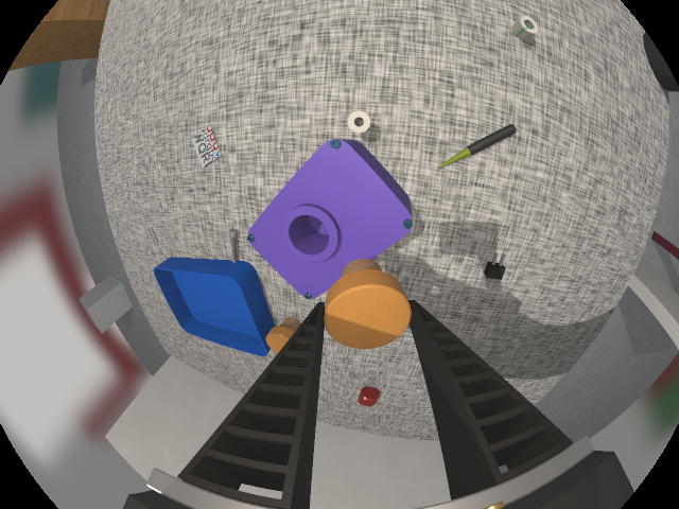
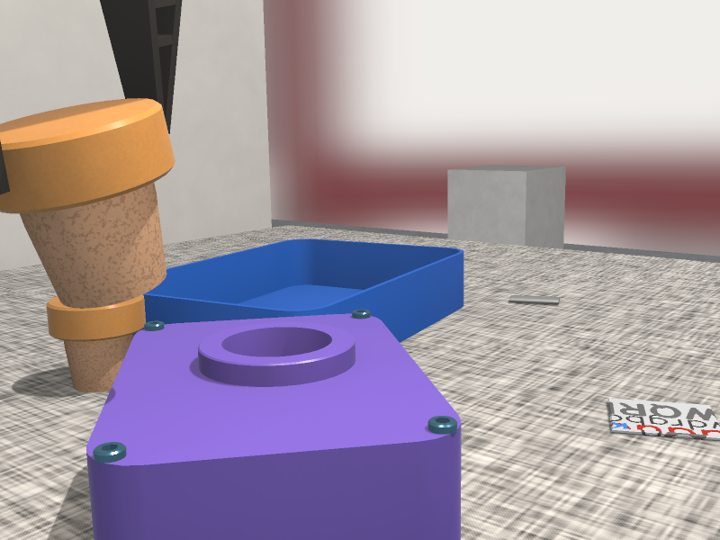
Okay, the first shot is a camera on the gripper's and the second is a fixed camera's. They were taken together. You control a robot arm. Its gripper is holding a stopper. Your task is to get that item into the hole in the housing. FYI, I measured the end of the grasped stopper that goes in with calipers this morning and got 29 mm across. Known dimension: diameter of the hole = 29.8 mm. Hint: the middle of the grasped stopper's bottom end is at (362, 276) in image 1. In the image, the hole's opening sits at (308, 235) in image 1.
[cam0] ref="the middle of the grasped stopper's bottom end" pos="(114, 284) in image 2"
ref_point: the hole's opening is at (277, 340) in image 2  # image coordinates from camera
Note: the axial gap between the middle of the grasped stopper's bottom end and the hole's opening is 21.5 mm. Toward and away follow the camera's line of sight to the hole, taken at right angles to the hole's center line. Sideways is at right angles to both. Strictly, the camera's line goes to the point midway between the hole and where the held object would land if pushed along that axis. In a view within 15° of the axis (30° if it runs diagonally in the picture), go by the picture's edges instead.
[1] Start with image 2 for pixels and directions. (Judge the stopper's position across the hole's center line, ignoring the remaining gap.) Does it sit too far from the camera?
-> No.
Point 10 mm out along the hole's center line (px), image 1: (302, 241)
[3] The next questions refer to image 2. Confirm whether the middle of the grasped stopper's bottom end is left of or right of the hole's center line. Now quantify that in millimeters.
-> Left, 39 mm
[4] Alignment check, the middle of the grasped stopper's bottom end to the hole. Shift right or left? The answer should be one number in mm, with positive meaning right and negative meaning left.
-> 39
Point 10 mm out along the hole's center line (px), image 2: (275, 304)
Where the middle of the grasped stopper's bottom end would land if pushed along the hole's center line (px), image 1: (367, 259)
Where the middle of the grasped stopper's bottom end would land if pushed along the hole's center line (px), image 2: (120, 373)
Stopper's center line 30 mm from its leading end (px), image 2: (77, 159)
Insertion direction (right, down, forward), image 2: [0.02, 0.98, 0.18]
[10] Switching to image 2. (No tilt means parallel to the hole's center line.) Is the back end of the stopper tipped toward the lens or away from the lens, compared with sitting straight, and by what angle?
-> Toward the lens, 10.5°
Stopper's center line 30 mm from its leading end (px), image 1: (366, 309)
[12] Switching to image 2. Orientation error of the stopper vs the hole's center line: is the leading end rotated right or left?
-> Right
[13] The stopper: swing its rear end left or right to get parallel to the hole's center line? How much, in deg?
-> Right, 9.7°
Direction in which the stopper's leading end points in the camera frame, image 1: [0.01, -0.45, 0.89]
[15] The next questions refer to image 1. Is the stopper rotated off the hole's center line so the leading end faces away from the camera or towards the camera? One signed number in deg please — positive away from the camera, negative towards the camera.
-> 7.6
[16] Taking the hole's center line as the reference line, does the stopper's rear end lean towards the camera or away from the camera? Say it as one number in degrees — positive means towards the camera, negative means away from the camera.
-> 7.6
